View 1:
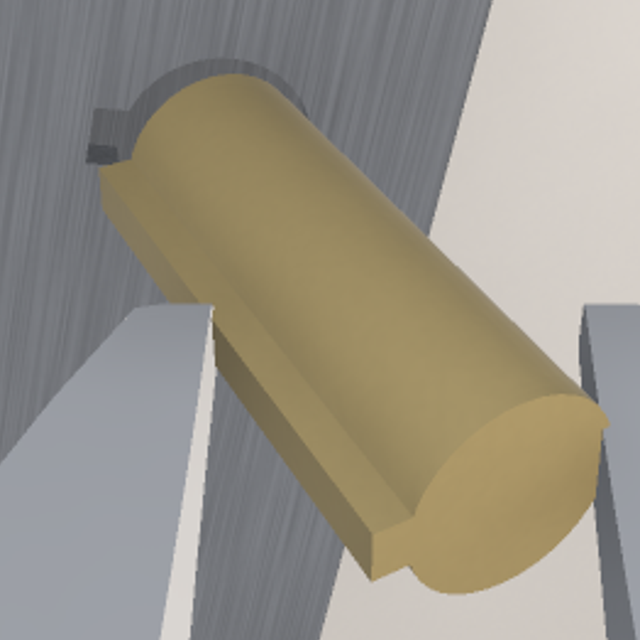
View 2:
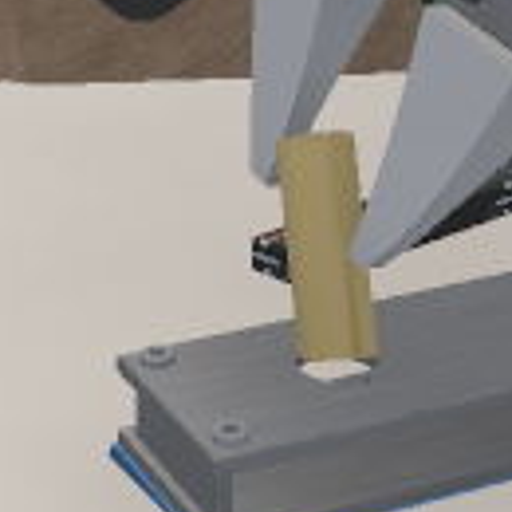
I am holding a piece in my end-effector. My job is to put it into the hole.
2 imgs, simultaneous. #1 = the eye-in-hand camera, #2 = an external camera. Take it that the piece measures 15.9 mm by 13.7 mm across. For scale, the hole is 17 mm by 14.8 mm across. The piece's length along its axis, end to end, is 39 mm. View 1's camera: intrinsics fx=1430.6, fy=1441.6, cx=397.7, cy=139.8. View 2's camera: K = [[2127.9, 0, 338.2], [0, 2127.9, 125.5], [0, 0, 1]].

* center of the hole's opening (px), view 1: (216, 147)
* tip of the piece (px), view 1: (215, 156)
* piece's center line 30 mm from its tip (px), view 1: (426, 397)
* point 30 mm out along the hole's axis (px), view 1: (289, 385)
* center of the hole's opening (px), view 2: (336, 361)
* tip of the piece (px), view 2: (337, 352)
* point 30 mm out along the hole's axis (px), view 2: (341, 208)
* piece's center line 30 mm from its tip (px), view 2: (319, 187)
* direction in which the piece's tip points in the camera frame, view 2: [0.11, 0.99, 0.11]
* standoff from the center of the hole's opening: 2.2 mm
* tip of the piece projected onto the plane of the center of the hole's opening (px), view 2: (336, 362)
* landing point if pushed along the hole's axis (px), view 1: (211, 143)
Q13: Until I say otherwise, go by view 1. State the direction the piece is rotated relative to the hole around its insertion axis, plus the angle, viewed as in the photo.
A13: counterclockwise, 13°
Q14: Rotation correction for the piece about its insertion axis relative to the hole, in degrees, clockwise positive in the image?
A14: +13
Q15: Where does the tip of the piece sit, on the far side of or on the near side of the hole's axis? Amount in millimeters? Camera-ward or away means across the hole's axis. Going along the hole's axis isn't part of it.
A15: near side, 0.4 mm
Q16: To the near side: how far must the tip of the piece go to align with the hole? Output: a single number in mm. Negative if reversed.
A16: -0.4
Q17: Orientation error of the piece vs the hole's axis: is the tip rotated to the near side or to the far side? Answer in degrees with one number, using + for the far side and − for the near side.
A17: -8
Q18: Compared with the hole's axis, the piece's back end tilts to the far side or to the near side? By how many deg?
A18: far side, 8°
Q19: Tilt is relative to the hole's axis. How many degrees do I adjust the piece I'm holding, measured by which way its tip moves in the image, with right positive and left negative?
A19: 15°
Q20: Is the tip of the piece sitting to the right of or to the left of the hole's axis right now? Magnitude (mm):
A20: left, 0.3 mm
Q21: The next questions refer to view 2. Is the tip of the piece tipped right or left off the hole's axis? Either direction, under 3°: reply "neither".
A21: right
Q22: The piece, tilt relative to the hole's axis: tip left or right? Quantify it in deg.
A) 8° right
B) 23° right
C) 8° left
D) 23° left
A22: A
